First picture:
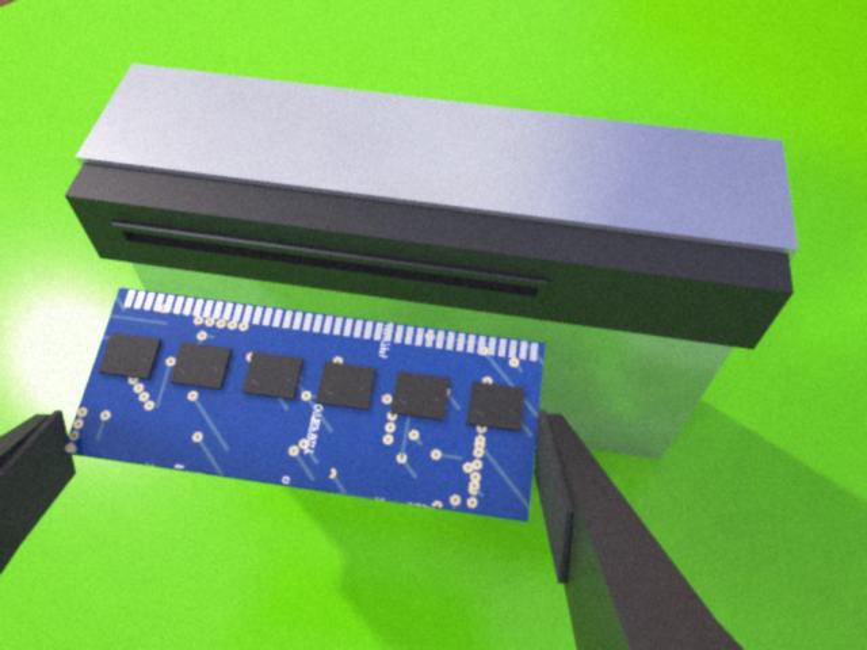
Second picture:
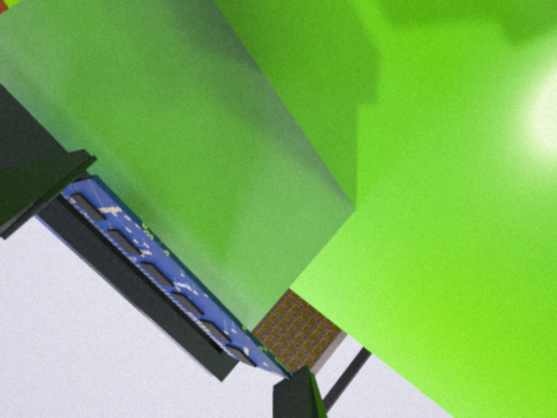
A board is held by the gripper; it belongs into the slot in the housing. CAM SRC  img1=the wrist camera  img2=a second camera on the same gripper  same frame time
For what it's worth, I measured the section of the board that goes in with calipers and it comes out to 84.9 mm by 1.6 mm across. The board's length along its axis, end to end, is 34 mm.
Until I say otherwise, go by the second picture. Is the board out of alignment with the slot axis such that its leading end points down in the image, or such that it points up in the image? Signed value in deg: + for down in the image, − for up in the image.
7.7

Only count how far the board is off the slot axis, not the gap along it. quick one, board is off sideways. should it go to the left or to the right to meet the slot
to the right

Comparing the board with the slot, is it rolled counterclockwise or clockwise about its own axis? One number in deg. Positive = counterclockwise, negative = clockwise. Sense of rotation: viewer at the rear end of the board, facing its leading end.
0.0

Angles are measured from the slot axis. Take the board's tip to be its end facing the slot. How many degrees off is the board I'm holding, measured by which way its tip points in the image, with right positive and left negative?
-7.9°

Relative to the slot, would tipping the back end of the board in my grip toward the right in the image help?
No

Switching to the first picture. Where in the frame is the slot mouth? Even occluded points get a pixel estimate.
(326, 263)

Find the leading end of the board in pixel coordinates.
(328, 315)

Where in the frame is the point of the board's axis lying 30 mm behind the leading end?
(295, 466)

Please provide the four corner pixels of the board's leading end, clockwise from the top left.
(129, 288), (534, 341), (534, 344), (132, 291)

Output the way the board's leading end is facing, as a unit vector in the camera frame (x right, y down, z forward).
[0.15, -0.91, 0.38]

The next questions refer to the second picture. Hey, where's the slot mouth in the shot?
(148, 279)

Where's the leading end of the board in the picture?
(154, 280)

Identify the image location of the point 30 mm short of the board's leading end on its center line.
(200, 289)

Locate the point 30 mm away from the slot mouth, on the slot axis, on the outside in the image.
(178, 304)

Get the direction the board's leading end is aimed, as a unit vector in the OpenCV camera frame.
[-0.63, 0.03, 0.78]

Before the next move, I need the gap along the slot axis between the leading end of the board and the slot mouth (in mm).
11.9 mm

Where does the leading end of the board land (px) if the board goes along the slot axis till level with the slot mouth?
(144, 272)

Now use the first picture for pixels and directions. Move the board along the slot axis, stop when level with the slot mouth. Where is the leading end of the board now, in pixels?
(342, 268)
